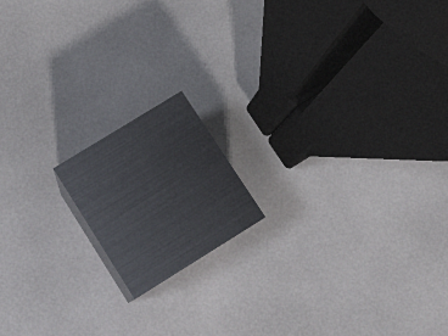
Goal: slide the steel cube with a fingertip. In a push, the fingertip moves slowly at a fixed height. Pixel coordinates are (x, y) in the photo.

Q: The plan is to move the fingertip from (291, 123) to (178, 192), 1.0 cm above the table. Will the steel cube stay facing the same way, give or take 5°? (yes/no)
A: yes
